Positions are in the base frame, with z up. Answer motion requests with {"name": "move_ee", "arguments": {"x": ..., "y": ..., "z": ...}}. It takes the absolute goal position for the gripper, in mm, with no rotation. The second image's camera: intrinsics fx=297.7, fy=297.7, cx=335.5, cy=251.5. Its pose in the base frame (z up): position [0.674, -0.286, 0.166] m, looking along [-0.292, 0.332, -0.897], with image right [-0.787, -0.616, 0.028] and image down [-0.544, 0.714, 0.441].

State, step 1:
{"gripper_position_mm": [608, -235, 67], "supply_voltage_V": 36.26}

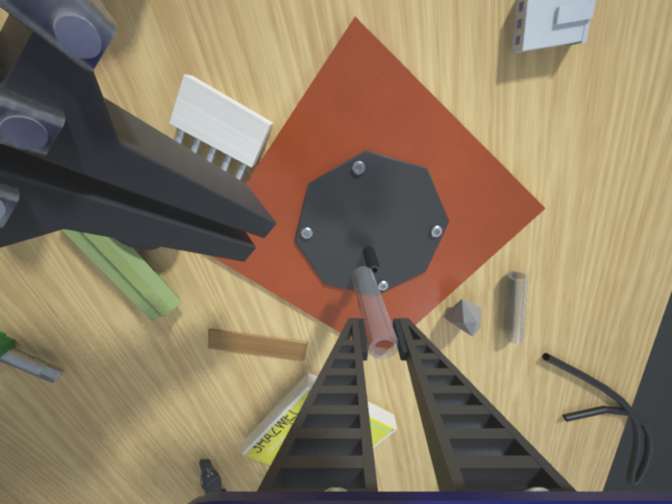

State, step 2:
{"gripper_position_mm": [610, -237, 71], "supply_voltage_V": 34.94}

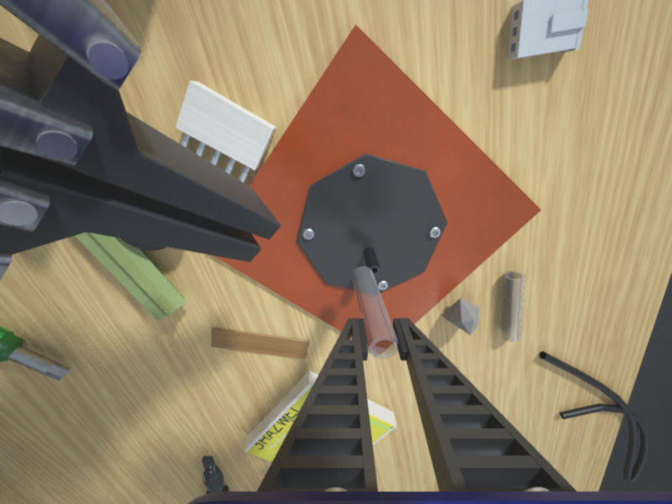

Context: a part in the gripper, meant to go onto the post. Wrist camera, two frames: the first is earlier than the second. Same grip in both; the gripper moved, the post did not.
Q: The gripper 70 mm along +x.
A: {"name": "move_ee", "arguments": {"x": 680, "y": -237, "z": 71}}
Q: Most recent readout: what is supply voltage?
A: 34.94 V
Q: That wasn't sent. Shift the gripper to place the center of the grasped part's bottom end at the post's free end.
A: {"name": "move_ee", "arguments": {"x": 605, "y": -242, "z": 67}}
